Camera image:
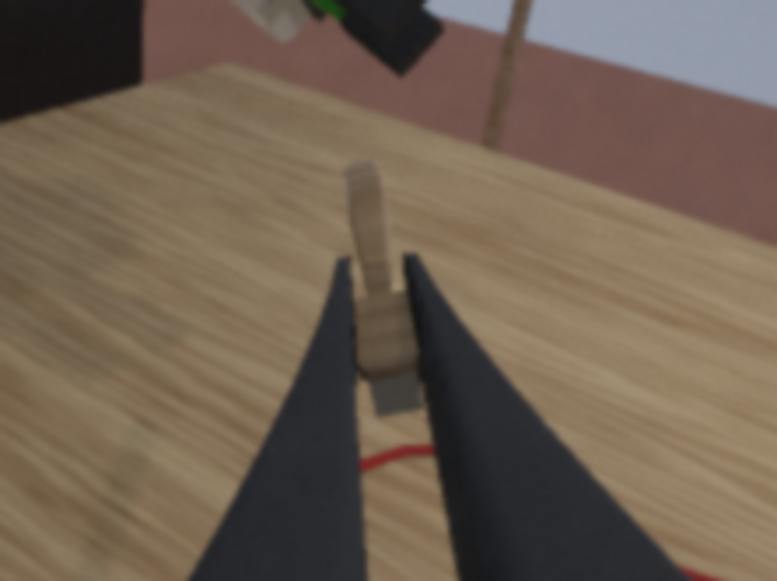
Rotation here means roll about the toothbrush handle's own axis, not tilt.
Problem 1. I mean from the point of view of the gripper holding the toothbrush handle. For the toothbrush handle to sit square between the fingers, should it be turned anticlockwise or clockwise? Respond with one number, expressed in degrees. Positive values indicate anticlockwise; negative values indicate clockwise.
-9

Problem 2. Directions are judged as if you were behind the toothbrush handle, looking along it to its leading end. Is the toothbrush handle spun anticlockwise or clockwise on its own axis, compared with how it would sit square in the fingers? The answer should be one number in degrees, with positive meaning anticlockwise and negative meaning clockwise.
9

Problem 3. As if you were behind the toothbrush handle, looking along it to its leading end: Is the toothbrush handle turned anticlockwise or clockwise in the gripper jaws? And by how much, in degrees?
anticlockwise, 9°
